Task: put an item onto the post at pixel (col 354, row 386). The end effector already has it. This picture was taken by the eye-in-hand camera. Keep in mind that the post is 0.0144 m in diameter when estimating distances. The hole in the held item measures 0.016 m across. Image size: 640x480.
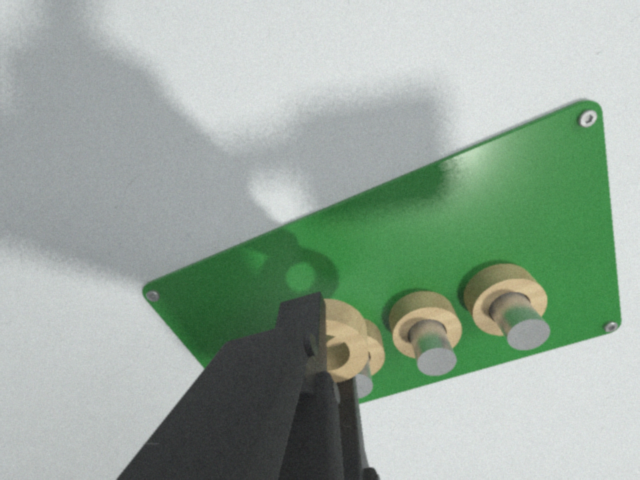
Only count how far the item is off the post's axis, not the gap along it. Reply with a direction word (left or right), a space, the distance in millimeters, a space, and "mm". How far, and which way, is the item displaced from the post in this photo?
left 9.3 mm
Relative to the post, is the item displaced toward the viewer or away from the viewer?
Toward the viewer
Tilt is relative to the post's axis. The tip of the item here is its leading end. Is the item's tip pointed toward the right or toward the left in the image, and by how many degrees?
Toward the right, 2°
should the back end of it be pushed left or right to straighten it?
right
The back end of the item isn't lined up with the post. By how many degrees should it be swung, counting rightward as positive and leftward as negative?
+2°
